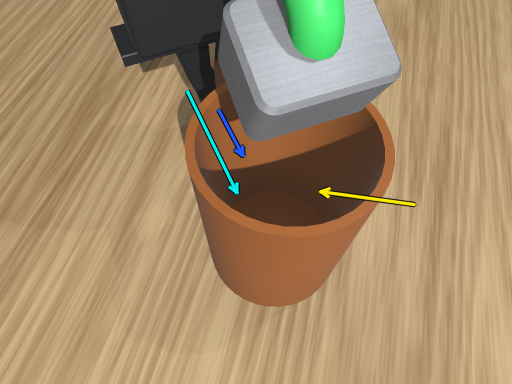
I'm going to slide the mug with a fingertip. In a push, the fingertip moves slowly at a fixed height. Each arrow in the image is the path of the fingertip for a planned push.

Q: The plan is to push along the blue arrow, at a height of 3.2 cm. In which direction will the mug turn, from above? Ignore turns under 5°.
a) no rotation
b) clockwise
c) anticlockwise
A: a
